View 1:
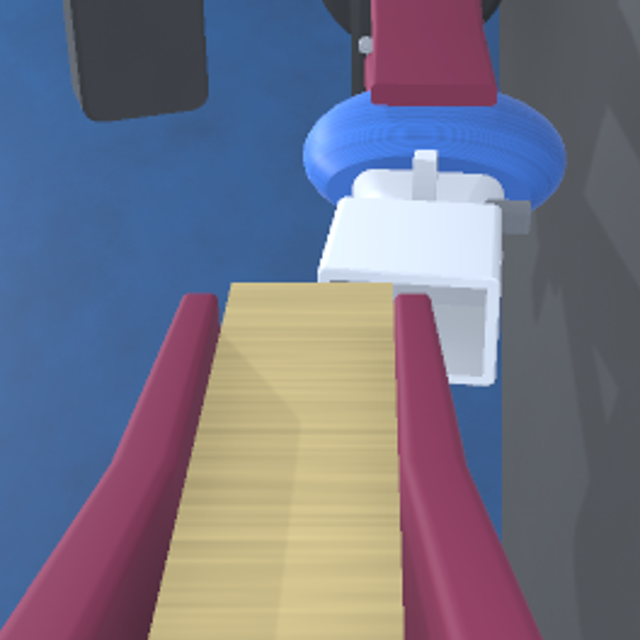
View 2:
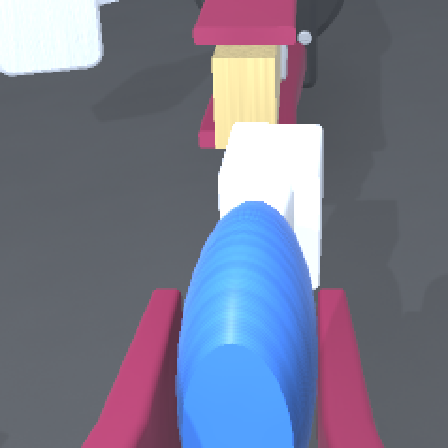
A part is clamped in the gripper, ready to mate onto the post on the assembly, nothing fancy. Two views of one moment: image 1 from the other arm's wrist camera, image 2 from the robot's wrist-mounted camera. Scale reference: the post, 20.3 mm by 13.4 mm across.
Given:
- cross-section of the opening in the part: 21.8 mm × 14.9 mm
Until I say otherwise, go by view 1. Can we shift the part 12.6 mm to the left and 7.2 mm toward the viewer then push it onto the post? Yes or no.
No. Tilt the part's back end 7° to the left and 3° away from the viewer, pivoting on its leading end. Then make that move, and guide it straight on.

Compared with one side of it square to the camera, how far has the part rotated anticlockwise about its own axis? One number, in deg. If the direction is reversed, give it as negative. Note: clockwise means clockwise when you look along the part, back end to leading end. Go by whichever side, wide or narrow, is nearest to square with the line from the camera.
-7
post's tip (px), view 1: [313, 327]
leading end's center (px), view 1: [407, 328]
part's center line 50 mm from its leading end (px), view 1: [431, 170]
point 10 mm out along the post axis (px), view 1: [316, 288]
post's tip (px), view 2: [244, 104]
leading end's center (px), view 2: [278, 178]
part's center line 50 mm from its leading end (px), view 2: [255, 332]
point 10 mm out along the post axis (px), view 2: [241, 119]
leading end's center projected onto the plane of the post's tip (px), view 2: [279, 158]
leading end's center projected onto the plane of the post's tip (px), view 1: [409, 376]
